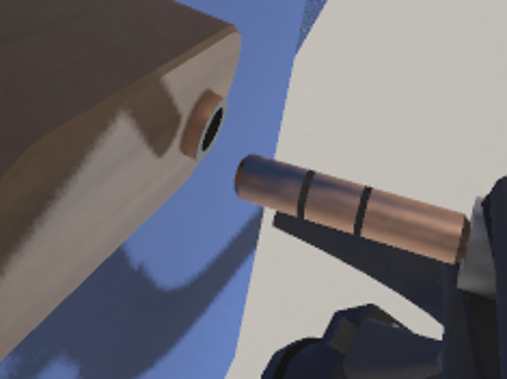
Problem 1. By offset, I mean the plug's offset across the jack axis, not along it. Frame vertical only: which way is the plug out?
Toward the bottom
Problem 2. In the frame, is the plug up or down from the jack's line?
It's down from the line in the frame.
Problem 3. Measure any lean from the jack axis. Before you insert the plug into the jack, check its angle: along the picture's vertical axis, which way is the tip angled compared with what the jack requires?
Down
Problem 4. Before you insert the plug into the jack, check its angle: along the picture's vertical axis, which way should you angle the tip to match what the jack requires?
Up
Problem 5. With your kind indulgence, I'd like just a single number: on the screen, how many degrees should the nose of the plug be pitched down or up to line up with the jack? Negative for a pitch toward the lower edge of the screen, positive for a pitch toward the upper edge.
+8°
